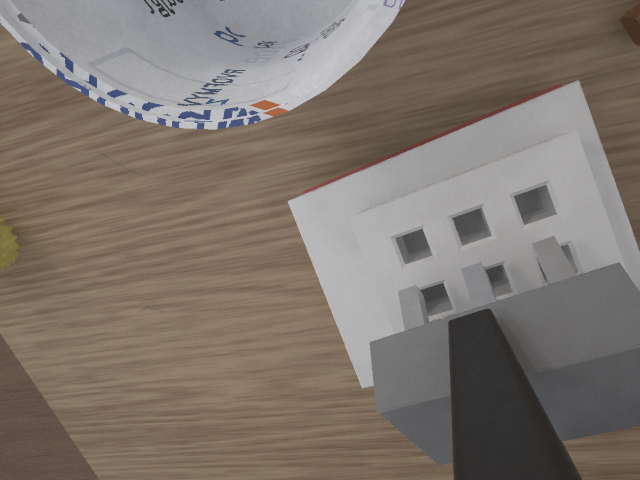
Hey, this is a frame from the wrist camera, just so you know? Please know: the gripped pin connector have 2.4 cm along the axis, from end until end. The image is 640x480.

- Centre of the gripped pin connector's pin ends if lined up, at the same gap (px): [485, 262]
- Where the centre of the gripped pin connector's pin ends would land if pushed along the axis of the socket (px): [481, 281]
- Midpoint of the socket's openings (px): [482, 255]
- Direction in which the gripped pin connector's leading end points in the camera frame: [0.00, -0.69, 0.72]
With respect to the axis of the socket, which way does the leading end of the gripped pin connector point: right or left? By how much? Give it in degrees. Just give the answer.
Left, 13°
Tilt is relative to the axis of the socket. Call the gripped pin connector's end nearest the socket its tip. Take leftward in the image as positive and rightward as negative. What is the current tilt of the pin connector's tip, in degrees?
13°
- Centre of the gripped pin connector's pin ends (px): [483, 289]
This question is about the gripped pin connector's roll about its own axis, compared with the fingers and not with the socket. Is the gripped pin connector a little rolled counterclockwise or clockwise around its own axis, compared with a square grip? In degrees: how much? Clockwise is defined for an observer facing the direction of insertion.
0°
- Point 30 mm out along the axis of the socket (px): [502, 300]
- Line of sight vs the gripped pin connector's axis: 54°
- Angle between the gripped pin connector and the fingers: 0°
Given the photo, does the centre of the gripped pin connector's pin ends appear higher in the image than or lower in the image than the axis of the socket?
Lower
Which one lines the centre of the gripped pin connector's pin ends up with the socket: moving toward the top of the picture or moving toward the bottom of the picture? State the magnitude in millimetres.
Up, 5.1 mm
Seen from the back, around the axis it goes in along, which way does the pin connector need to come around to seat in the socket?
Clockwise
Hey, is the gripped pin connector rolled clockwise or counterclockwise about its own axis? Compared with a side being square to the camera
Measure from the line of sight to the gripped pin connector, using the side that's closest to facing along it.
Counterclockwise
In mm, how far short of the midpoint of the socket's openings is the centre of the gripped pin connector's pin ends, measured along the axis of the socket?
Unclear from nearly end-on: roughly 0 to 11 mm. A side view would help.
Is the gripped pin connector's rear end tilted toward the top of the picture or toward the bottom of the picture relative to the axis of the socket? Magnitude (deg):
Down, 34°
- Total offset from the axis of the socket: 5.1 mm
